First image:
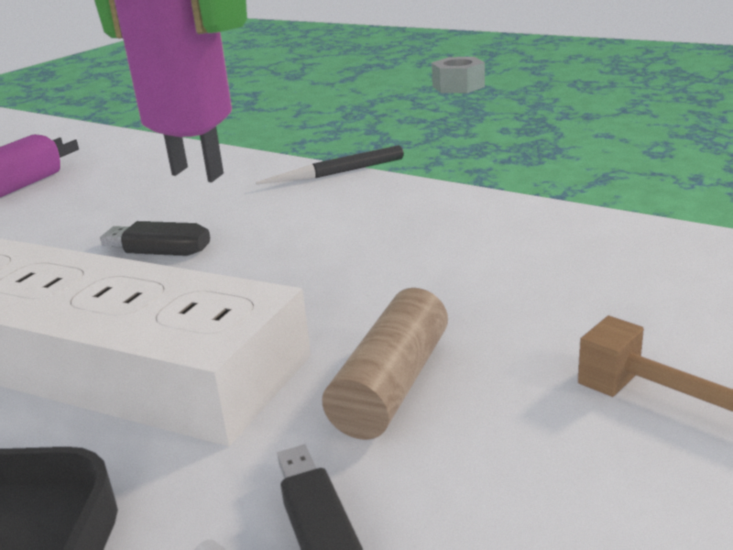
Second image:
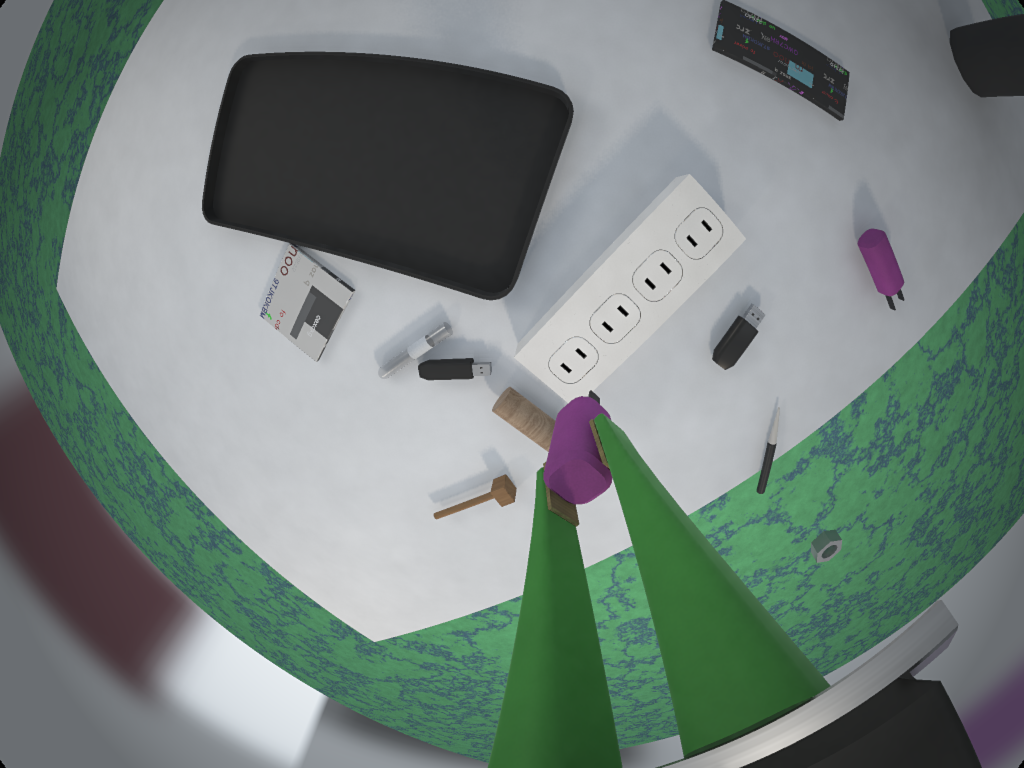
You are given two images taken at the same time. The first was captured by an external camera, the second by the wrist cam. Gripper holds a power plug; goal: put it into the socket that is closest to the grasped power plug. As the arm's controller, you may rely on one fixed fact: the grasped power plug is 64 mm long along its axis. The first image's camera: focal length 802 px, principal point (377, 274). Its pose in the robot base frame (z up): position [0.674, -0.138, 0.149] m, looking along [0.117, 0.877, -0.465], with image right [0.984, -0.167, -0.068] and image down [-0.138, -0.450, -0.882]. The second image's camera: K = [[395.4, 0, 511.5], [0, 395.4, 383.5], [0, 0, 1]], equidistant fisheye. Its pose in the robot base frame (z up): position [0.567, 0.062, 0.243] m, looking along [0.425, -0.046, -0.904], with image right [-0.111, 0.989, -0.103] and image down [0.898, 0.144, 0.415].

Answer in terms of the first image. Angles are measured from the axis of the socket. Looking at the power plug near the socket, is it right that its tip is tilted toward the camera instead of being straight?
No

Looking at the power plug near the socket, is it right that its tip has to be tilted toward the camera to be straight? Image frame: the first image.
Yes

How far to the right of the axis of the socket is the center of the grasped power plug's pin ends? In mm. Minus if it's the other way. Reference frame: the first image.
5

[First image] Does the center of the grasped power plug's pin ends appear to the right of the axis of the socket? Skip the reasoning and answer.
Yes

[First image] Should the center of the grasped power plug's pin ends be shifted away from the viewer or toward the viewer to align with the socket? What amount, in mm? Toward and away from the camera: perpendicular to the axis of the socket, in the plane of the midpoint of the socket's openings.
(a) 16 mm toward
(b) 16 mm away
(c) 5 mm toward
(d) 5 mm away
c

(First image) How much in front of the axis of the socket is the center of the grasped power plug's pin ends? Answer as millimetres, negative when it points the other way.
-5
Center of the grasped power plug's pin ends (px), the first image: (198, 175)
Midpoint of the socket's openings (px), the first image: (204, 311)
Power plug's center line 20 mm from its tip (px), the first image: (186, 110)
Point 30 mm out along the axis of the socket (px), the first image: (187, 223)
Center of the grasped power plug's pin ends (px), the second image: (585, 402)
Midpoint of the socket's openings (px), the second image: (573, 360)
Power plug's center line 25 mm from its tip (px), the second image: (582, 428)
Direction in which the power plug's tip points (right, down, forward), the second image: [0.21, -0.41, 0.89]
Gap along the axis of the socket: 42 mm
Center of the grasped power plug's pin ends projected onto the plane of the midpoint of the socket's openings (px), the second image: (580, 369)
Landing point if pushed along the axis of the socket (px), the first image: (221, 301)

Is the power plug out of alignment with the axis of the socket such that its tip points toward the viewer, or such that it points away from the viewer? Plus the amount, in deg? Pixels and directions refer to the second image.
1 degree away
